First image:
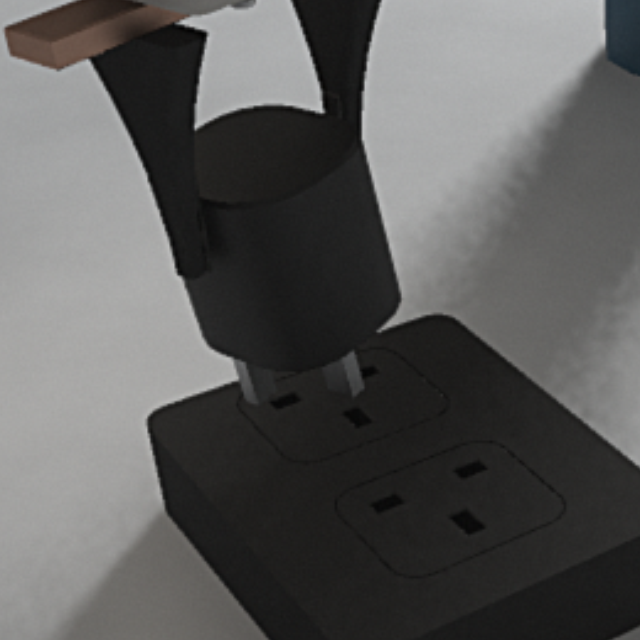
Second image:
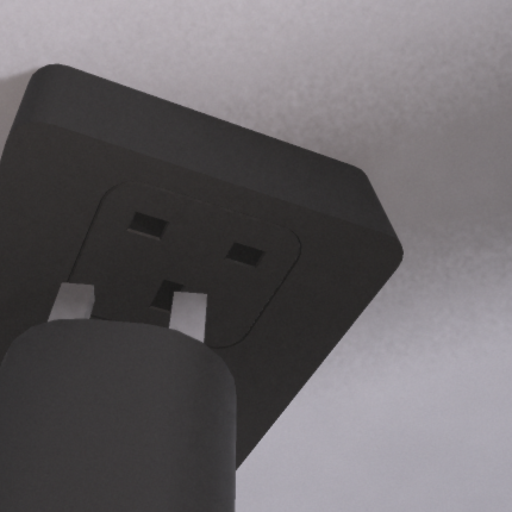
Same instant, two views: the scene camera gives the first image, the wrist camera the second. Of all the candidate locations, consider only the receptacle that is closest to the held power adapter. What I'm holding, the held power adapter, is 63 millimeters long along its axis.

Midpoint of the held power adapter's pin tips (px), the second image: [134, 330]
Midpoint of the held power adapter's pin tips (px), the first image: [323, 382]

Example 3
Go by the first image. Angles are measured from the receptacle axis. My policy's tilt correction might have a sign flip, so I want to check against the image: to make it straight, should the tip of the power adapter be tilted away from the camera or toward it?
The tip should be tilted toward the camera.

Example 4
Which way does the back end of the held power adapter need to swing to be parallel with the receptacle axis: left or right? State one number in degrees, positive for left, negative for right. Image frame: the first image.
-7

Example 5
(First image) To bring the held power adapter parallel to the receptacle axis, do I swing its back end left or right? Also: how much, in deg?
Right, 7°
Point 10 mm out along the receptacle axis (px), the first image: [338, 368]

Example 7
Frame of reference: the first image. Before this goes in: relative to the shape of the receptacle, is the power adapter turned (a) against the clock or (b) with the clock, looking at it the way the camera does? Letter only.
a
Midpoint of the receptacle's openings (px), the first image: [343, 402]
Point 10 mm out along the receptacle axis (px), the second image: [181, 306]
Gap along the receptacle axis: 13 mm
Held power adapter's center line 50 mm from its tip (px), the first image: [269, 201]
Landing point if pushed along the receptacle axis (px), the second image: [136, 287]
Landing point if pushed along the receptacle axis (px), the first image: [329, 425]

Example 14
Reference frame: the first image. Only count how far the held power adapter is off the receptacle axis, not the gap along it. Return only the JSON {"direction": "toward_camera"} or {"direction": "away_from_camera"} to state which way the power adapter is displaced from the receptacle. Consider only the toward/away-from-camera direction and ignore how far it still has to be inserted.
{"direction": "toward_camera"}

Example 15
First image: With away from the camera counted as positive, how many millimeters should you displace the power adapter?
9 mm

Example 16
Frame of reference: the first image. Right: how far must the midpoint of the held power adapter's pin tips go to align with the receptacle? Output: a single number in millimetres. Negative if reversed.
4

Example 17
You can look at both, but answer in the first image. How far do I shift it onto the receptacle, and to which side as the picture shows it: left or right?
4 mm to the right
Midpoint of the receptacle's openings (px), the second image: [179, 273]
